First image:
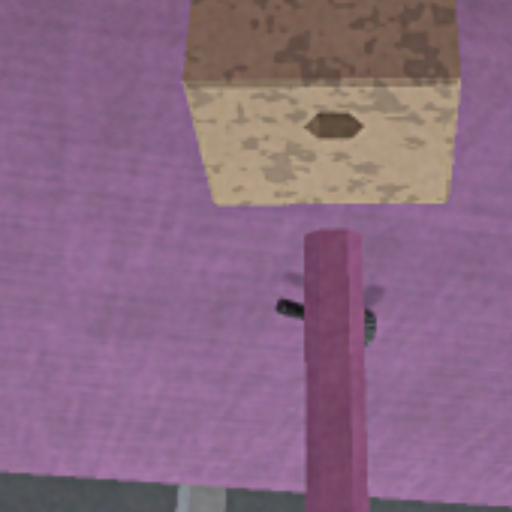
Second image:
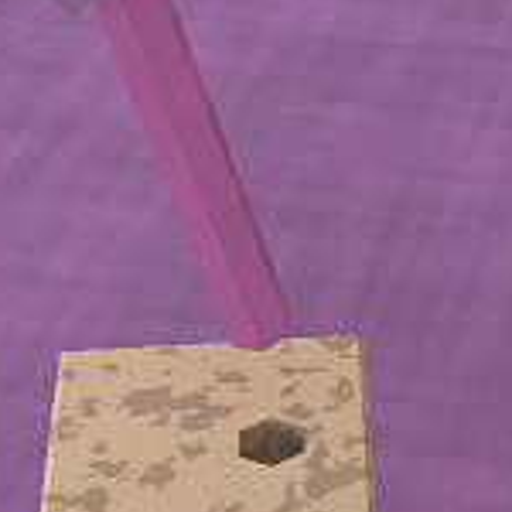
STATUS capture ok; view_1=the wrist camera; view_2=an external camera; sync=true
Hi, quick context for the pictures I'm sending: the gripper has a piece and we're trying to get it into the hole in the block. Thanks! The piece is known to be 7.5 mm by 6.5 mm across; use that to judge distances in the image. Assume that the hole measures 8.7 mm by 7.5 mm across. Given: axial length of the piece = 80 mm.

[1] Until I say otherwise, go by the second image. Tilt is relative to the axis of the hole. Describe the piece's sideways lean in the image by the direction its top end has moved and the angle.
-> Left, 14°
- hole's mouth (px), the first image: (334, 126)
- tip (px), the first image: (333, 234)
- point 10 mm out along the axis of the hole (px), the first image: (333, 192)
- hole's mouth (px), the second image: (271, 441)
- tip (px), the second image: (262, 330)
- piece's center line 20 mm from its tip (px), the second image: (206, 186)
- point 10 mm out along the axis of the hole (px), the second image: (266, 373)
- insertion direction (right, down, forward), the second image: [-0.07, 0.82, 0.56]
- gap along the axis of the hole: 16.0 mm
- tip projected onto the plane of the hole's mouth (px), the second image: (271, 441)
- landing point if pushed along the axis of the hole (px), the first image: (334, 126)
